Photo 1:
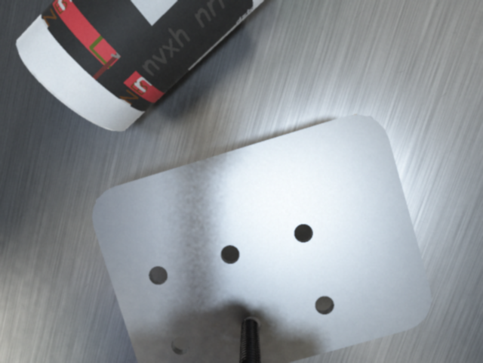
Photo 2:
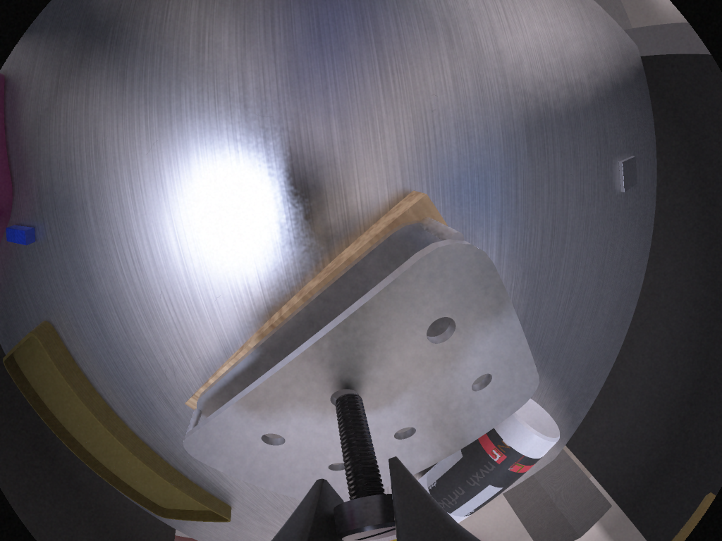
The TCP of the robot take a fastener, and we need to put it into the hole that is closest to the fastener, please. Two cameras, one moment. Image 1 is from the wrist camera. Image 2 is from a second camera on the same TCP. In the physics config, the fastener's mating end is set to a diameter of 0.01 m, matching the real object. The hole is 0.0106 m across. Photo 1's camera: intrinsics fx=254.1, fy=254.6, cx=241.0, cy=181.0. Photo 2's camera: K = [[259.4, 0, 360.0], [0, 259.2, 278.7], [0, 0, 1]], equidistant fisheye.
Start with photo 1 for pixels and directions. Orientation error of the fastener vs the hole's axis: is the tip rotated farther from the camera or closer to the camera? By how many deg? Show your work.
Tip at [249, 326]
20 mm back along its center line: [250, 353]
If it were straight, that would be at [250, 352]
The difference has a component of 0.3 px farther from the camera
At about 2.06 px/mm, that's 0.3 / 2.06 = 0.1 mm
Its back end leans asin(0.1 / 20) = 0° that way
Final answer: 0°
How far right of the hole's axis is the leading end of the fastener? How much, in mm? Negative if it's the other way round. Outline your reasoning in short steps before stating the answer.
Tip at [249, 326], hole at [251, 325]
Gap along the axis ≈ 1.6 mm
Pushed straight in, it lands at [249, 324]
Its miss has a component of 2.0 px left
Scale that way ≈ 1.8 px/mm
Offset = 2.0 / 1.8 = 1.1 mm
Final answer: -1.1
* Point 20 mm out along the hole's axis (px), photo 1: [252, 351]
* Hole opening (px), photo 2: [344, 398]
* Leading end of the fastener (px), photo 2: [348, 401]
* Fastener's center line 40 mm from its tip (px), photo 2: [369, 506]
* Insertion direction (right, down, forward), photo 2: [-0.16, -0.40, 0.90]
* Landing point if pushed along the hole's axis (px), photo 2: [348, 398]
